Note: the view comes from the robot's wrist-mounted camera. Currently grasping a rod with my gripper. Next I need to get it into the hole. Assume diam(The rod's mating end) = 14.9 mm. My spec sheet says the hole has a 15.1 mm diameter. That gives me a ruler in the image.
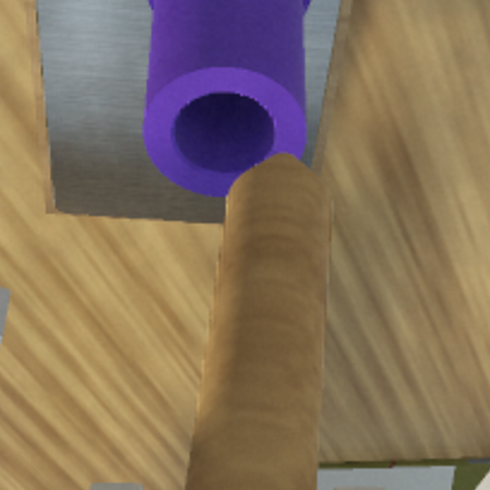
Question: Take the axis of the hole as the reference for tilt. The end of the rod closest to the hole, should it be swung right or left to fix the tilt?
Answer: It should be swung left.

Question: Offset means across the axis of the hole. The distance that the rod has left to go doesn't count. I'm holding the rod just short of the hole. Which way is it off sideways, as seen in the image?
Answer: Right.

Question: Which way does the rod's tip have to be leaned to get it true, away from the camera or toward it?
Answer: Toward

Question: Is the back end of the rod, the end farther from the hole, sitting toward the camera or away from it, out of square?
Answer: Toward the camera
